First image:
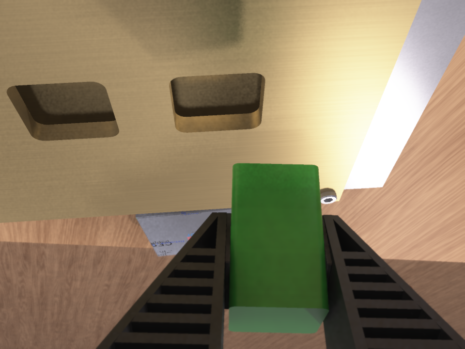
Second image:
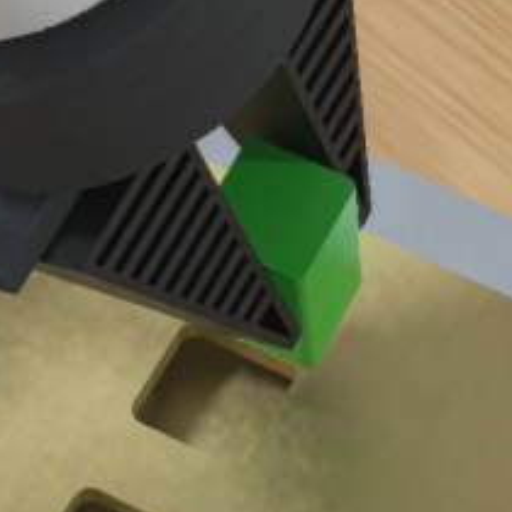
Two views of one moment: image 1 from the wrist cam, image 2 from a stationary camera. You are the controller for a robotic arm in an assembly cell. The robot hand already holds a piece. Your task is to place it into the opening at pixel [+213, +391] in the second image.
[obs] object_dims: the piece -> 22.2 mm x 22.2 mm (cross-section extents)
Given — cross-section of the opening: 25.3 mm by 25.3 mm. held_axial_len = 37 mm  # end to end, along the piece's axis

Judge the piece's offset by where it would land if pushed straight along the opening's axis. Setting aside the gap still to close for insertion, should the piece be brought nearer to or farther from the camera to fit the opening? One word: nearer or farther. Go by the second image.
nearer
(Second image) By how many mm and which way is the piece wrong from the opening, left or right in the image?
14 mm right
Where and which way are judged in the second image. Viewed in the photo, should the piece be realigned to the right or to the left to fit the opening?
Left
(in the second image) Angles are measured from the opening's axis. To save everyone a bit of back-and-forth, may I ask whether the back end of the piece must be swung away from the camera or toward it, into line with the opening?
Away
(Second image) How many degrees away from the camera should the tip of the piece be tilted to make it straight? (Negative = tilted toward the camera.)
-4.4°
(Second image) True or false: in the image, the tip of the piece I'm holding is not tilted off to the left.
True
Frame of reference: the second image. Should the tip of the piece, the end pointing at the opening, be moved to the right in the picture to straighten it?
No
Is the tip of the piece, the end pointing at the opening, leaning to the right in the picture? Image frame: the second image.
Yes
